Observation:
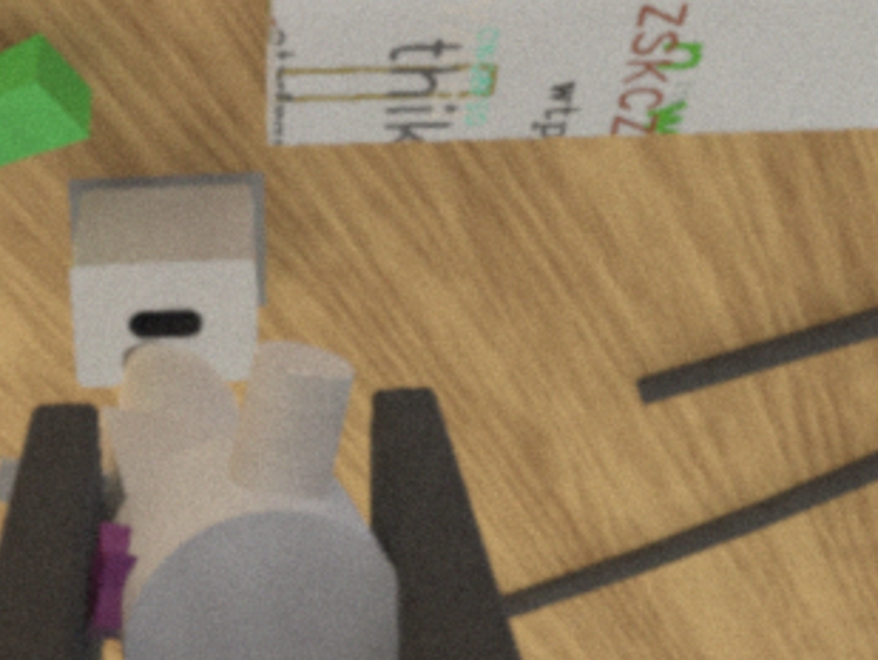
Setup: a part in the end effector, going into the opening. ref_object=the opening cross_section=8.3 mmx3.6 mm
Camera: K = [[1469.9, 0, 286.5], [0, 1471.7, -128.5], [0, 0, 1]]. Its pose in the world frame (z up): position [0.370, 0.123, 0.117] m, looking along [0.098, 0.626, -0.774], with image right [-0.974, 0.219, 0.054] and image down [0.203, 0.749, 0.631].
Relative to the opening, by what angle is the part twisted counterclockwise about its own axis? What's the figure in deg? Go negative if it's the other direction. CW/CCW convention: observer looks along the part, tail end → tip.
-16

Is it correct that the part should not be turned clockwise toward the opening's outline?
Yes

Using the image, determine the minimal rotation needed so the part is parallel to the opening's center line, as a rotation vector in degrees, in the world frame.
[-14, 13, 4]

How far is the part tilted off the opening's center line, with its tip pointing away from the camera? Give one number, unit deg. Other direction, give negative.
18

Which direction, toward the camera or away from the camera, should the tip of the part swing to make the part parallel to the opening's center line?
toward

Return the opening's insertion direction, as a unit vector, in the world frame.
[0.08, 0.34, -0.94]

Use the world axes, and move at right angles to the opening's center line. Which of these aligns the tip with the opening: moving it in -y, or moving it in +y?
+y

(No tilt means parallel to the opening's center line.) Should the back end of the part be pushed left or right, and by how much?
Left, 9°

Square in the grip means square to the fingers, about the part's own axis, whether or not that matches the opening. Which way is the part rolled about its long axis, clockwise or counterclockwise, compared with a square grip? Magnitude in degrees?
clockwise, 14 deg

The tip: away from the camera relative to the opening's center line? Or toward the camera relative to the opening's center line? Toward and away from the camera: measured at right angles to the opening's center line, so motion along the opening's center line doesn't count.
toward

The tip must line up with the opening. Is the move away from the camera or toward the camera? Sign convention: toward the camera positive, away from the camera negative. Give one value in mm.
-5.6
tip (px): (153, 348)
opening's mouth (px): (165, 324)
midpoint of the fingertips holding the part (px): (237, 488)
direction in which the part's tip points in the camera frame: [-0.22, -0.02, 0.98]
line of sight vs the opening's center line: 36 deg
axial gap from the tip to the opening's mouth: 12.0 mm
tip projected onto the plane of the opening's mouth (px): (157, 281)
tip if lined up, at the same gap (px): (162, 392)
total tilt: 20 deg
